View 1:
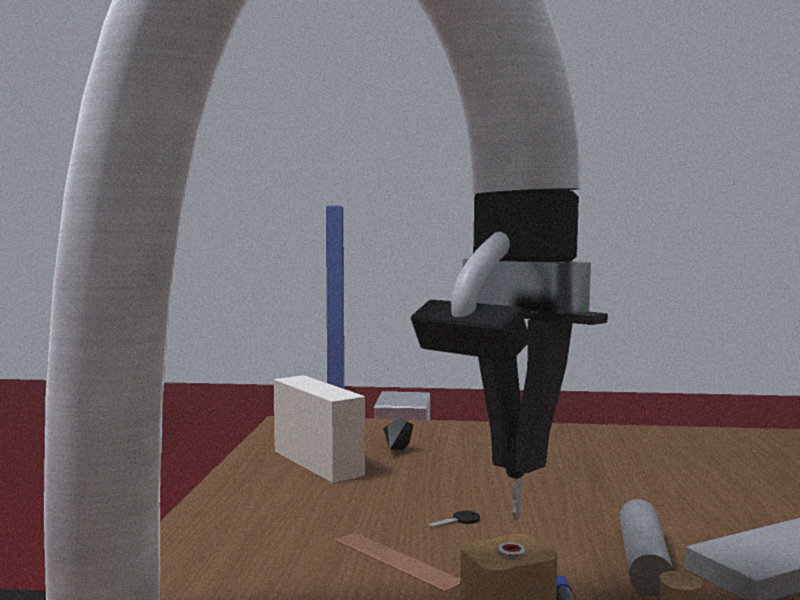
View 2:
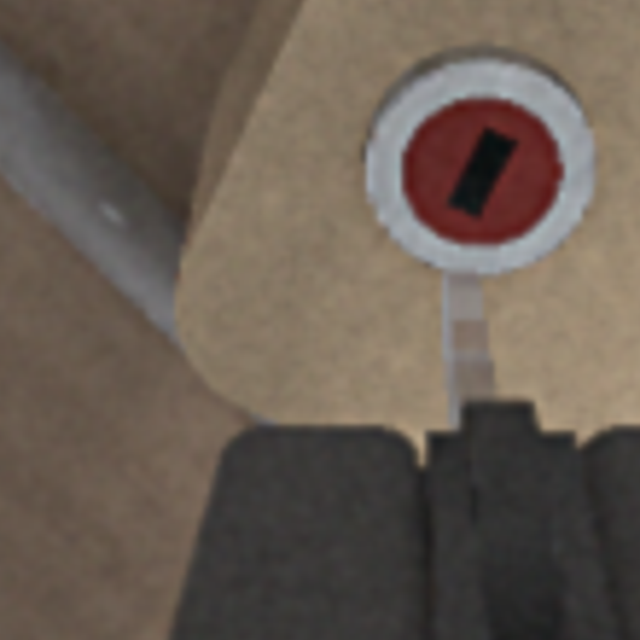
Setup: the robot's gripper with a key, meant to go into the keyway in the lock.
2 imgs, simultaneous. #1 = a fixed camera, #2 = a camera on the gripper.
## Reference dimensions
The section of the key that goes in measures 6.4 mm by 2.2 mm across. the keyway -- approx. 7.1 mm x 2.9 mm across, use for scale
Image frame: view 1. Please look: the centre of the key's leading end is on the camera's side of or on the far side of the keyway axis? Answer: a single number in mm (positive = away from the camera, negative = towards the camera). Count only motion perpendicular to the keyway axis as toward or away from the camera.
-1

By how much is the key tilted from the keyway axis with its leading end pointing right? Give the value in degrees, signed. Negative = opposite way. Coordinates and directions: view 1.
0

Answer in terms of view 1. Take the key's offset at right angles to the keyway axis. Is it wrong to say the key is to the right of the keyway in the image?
No

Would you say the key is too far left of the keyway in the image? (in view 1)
No

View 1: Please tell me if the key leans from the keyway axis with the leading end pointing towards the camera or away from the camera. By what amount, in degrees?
1 degree towards

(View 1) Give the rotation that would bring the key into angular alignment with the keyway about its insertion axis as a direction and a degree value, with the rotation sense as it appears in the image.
clockwise 25 deg
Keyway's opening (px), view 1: (511, 547)
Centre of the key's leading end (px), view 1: (515, 520)
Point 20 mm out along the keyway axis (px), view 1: (512, 518)
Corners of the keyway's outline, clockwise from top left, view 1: (505, 547), (515, 546), (517, 547), (508, 549)
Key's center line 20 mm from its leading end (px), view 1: (516, 489)
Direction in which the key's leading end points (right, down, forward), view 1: [-0.01, 1.00, 0.08]
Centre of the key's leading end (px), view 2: (458, 284)
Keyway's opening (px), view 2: (481, 172)
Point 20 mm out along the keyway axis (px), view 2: (498, 282)
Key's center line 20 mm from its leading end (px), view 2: (475, 436)
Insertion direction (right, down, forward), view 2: [0.01, -0.44, 0.90]
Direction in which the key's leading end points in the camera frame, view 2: [0.00, -0.46, 0.89]
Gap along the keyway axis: 19 mm
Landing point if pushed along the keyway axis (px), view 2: (447, 178)
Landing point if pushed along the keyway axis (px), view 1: (515, 548)
